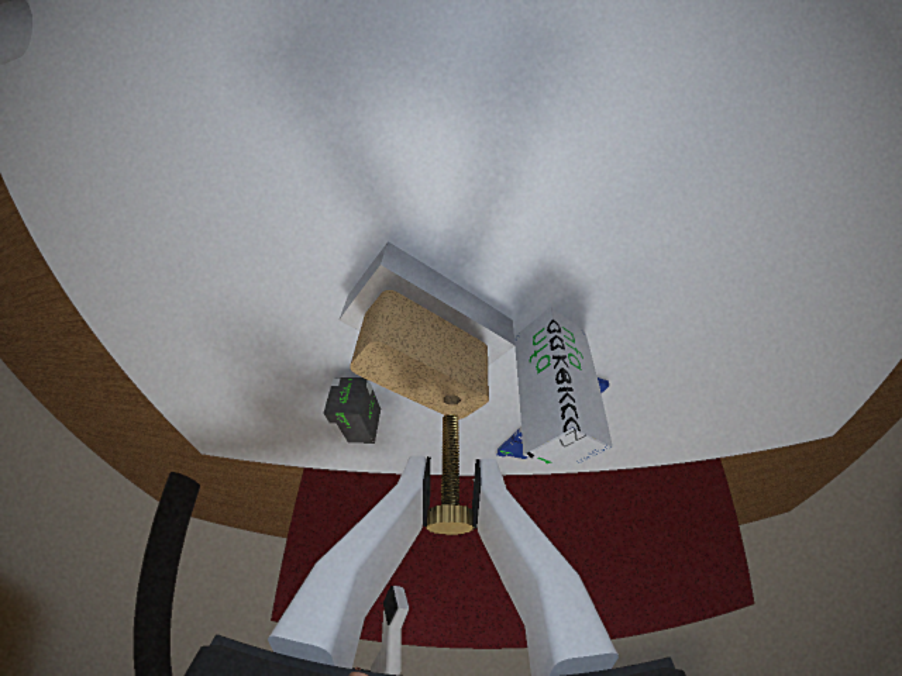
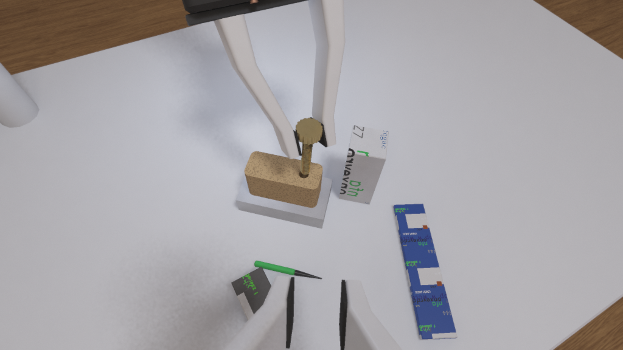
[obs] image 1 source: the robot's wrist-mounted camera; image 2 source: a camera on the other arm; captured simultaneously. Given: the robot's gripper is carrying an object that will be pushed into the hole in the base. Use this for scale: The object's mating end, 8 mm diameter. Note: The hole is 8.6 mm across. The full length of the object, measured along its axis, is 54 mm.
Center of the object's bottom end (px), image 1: (450, 417)
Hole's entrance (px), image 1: (451, 400)
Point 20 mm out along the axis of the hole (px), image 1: (449, 435)
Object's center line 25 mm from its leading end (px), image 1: (450, 465)
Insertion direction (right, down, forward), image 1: [0.05, -0.72, 0.69]
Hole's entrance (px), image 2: (303, 174)
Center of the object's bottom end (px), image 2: (305, 171)
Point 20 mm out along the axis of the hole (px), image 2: (304, 160)
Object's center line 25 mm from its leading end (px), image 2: (306, 152)
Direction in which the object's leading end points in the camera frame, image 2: [-0.07, 0.55, 0.83]
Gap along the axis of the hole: 8.5 mm
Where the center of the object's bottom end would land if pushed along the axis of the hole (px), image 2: (304, 176)
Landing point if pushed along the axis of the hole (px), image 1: (451, 403)

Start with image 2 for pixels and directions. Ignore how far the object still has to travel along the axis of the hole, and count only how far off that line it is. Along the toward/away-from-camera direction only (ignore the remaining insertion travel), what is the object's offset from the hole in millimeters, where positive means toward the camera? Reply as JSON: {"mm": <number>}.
{"mm": 2.4}

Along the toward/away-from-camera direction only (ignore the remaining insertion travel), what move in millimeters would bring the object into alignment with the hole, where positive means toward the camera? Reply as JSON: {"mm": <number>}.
{"mm": -2.4}

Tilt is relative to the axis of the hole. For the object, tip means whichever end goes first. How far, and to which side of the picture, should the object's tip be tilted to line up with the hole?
2° to the right
